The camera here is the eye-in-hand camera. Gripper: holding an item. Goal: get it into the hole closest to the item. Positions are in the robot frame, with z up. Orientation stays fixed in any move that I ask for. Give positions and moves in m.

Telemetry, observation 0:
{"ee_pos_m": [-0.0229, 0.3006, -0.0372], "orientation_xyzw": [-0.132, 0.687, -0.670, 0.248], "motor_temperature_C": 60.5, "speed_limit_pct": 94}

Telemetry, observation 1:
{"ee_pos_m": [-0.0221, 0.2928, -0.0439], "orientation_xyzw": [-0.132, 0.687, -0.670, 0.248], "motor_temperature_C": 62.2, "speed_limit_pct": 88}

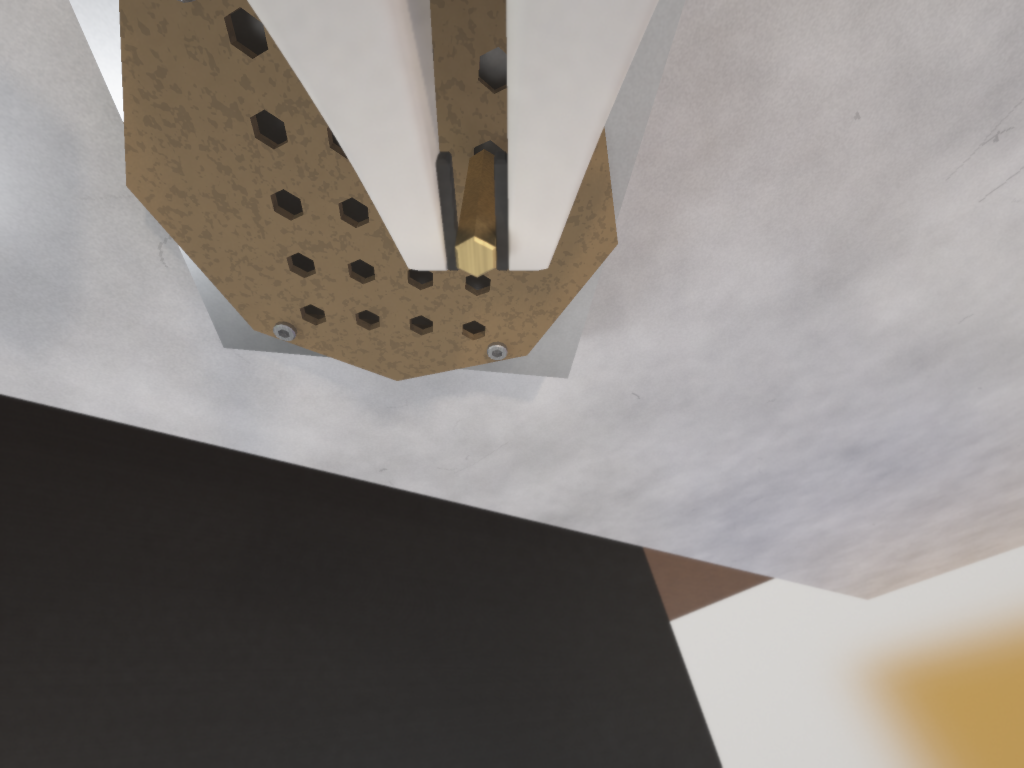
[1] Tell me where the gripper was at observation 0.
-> [-0.0229, 0.3006, -0.0372]
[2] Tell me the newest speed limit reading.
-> 88%
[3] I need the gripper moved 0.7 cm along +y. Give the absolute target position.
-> [-0.0221, 0.2998, -0.0439]
